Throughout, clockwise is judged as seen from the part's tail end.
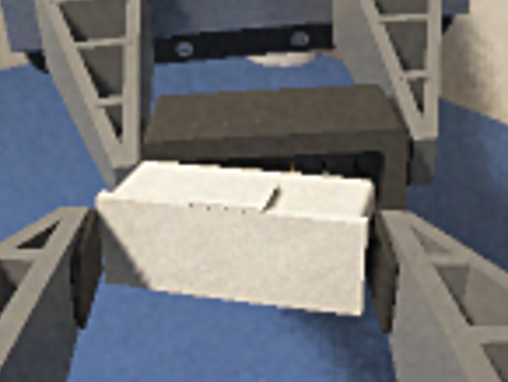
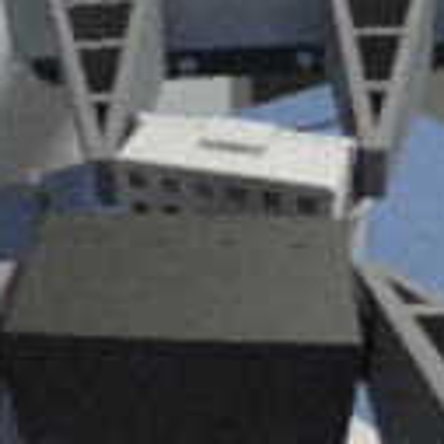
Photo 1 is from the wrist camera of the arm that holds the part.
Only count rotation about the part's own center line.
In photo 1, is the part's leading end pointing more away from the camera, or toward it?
Away
